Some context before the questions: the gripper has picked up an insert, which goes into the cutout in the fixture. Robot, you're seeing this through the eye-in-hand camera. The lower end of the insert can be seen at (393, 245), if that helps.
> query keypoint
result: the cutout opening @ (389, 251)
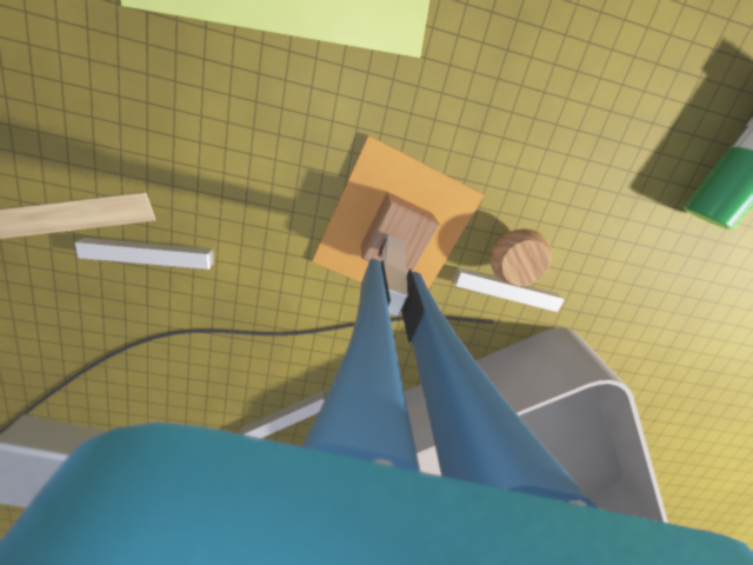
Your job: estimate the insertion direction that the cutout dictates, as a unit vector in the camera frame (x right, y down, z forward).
[-0.06, -0.43, 0.90]
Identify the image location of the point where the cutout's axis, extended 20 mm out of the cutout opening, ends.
(392, 265)
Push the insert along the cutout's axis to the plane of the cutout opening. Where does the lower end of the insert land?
(393, 243)
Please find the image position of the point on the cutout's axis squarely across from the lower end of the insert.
(389, 253)
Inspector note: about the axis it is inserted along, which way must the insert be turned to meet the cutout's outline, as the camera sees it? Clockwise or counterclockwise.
clockwise
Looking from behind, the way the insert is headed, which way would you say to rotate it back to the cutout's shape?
Clockwise.
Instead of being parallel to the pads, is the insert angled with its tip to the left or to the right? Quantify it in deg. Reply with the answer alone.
7 deg right
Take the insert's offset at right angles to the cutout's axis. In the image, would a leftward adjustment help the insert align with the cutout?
Yes
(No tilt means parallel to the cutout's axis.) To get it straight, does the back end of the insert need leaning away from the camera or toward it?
Away from the camera
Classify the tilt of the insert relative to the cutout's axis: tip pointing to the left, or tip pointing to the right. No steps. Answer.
right
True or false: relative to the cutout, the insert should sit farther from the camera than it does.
True
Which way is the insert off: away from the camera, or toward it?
toward
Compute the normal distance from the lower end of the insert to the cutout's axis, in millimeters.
4.7
